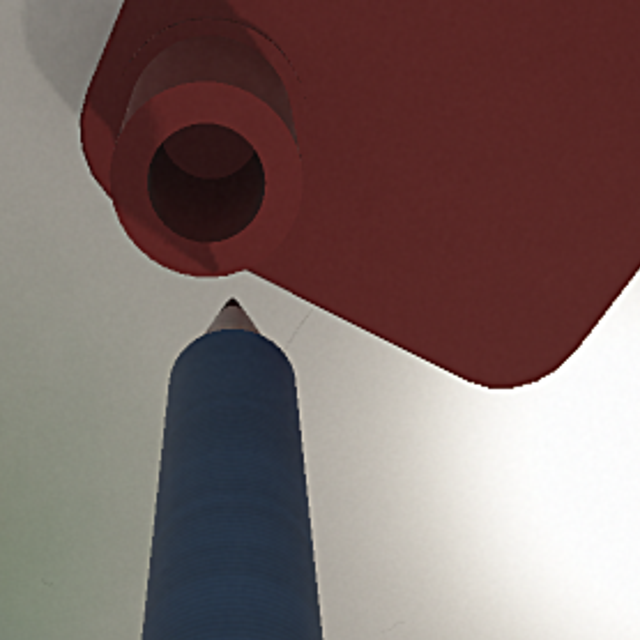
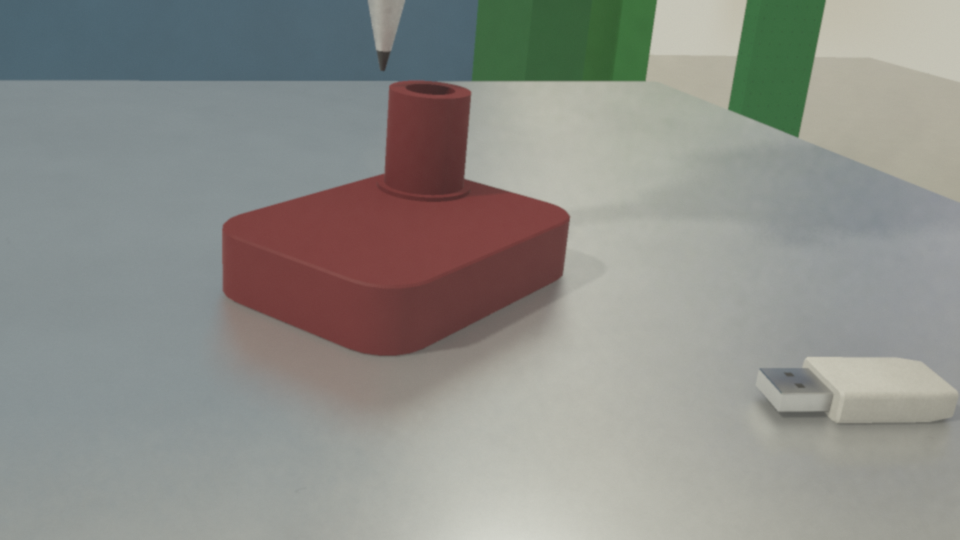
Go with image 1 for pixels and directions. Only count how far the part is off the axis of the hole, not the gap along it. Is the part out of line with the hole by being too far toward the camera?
No
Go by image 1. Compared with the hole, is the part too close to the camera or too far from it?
Too far
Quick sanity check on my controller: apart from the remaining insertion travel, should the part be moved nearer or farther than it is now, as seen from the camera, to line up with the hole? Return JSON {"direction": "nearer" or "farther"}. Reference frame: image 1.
{"direction": "nearer"}
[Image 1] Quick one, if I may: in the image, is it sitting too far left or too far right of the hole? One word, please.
right
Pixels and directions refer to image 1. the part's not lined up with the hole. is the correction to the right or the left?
to the left
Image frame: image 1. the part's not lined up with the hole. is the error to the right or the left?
to the right
